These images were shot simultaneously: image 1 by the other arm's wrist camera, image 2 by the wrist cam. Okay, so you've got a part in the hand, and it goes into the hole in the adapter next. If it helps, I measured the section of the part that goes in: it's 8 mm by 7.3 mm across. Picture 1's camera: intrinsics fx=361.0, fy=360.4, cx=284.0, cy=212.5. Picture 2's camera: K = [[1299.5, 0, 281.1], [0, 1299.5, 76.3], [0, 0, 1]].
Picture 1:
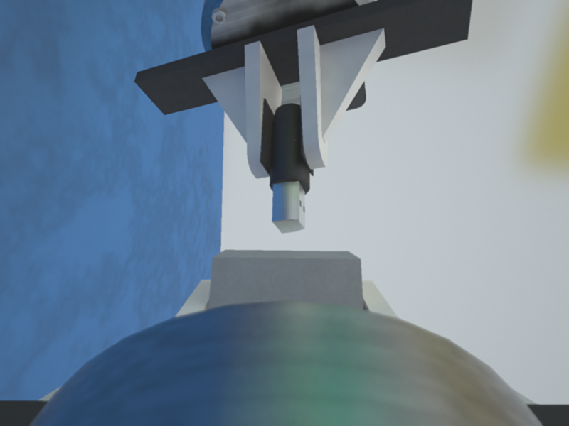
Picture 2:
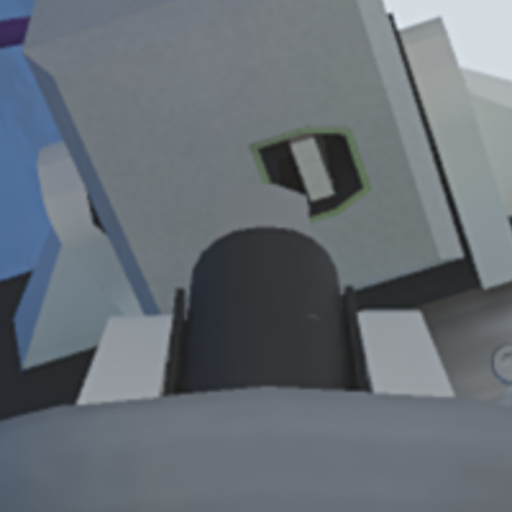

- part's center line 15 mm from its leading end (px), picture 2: [265, 314]
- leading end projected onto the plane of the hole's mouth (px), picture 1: [288, 264]
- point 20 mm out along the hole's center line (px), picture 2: [336, 303]
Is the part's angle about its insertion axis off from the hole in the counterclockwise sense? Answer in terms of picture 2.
No.
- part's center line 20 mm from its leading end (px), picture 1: [290, 165]
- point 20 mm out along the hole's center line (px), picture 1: [306, 190]
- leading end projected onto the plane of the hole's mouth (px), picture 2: [257, 165]
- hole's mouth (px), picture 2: [313, 174]
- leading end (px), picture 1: [289, 226]
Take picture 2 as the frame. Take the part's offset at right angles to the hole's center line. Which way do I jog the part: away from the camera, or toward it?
away
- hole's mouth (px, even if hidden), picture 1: [306, 262]
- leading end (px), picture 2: [263, 226]
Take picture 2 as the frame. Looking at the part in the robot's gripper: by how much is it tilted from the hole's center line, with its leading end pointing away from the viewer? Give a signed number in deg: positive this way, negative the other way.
8
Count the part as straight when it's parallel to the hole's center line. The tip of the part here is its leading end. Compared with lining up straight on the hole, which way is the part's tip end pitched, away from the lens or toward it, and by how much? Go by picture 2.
Away from the lens, 8°
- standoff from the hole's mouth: 10 mm
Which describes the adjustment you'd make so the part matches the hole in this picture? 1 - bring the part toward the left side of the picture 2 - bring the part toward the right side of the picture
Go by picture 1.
2
